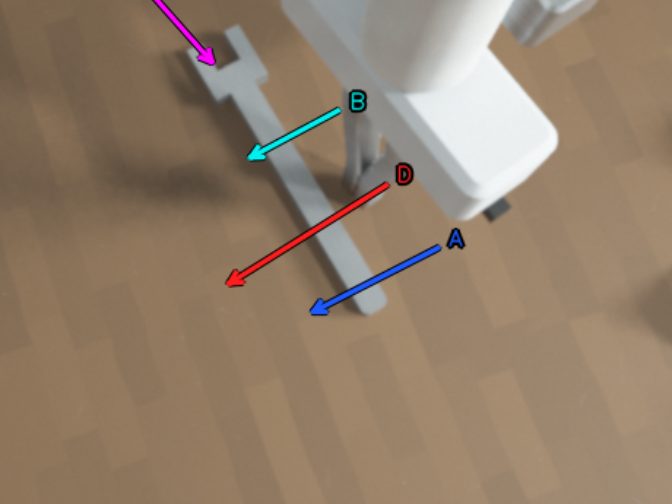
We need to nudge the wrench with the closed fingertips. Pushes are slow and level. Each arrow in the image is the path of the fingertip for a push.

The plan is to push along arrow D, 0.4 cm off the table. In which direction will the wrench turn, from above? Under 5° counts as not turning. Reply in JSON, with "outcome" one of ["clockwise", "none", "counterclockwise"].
{"outcome": "clockwise"}
